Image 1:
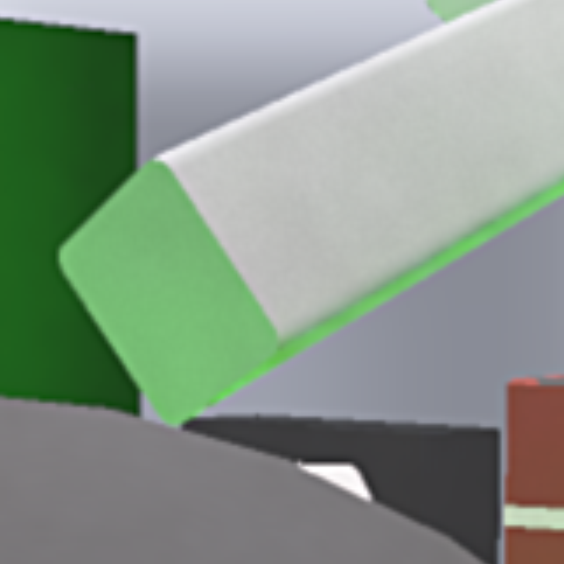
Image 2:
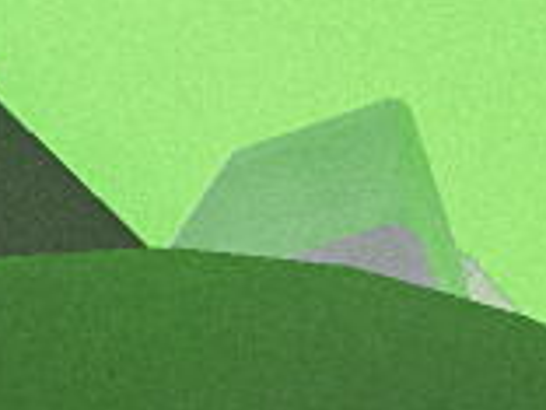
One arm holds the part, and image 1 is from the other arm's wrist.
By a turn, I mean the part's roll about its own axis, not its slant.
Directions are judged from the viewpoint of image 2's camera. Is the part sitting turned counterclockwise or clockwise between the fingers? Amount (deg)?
Counterclockwise, 19.8°

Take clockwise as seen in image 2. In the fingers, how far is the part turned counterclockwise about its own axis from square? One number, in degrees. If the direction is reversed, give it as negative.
19.8

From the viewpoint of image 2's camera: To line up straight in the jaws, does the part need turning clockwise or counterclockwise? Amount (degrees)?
Clockwise, 19.8°
